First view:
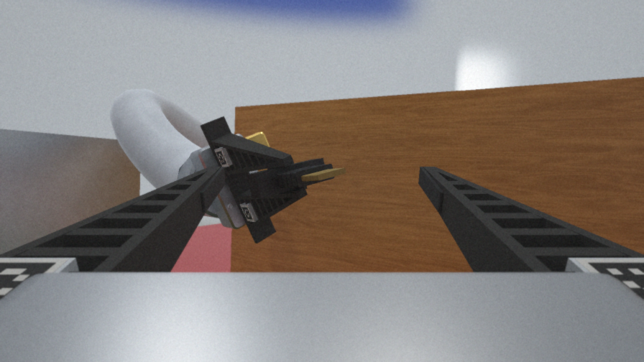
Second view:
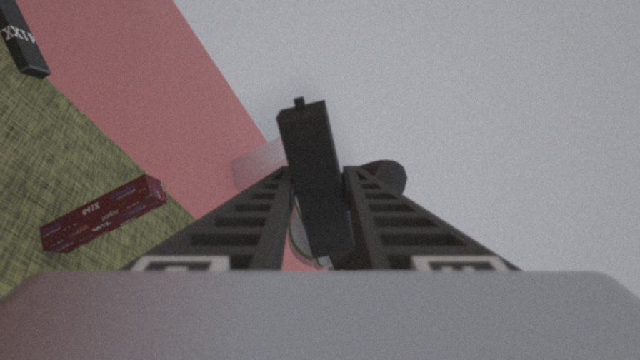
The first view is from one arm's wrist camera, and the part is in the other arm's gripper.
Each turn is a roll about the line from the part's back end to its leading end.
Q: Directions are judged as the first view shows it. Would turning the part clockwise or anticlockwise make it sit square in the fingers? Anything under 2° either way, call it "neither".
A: Anticlockwise

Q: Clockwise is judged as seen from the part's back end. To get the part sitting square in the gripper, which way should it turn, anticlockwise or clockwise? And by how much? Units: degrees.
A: 13° clockwise

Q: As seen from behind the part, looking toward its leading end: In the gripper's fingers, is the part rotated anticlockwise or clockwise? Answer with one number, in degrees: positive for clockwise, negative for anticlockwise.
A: -13

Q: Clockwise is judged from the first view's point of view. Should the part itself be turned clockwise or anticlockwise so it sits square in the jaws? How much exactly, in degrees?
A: 13° anticlockwise
